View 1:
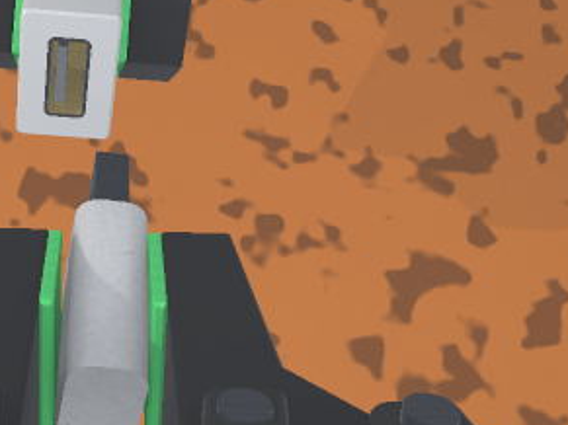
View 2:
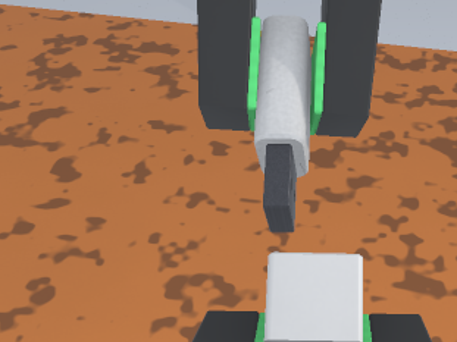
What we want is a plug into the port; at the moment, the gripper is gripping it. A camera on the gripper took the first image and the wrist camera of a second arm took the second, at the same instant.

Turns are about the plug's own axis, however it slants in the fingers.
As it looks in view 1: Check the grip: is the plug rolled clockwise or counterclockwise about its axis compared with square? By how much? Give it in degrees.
Clockwise, 7.1°
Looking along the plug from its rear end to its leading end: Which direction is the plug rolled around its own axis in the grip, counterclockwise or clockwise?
Clockwise
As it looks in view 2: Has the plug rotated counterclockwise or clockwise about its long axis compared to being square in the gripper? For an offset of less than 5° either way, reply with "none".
Counterclockwise
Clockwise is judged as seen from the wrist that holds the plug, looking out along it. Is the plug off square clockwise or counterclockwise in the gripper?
Clockwise
